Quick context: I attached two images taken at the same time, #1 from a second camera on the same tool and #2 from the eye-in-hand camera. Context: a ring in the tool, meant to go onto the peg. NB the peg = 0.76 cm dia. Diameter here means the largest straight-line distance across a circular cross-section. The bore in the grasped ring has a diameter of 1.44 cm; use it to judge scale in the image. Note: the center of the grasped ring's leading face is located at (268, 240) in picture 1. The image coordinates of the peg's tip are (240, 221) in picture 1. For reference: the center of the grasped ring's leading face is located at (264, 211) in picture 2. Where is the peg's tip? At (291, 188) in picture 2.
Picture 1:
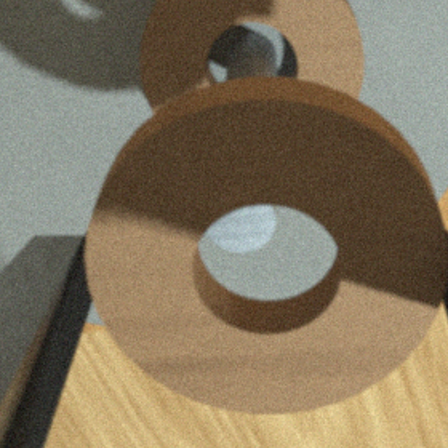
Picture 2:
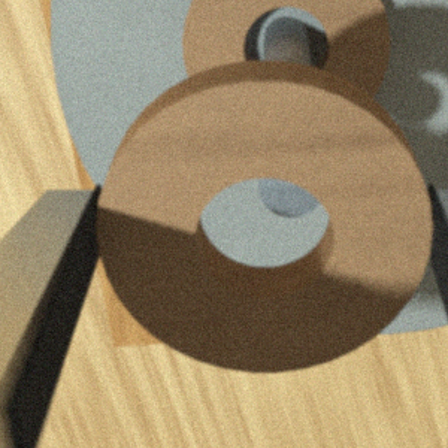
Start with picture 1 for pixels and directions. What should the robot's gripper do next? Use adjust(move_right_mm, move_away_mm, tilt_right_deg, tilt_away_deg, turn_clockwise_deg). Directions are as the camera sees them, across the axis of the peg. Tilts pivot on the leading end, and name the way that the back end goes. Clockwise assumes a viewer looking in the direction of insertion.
adjust(-3.0, 0.5, 0, 0, 0)
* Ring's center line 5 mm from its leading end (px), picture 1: (267, 264)
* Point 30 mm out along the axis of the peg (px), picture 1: (226, 394)
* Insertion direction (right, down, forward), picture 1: [0.00, -0.50, 0.86]
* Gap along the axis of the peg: 0.49 cm
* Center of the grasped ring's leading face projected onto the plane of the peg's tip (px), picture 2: (265, 191)
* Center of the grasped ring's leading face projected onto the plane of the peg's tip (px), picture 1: (268, 218)

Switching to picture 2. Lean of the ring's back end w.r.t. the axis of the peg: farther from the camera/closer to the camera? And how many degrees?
0 degrees
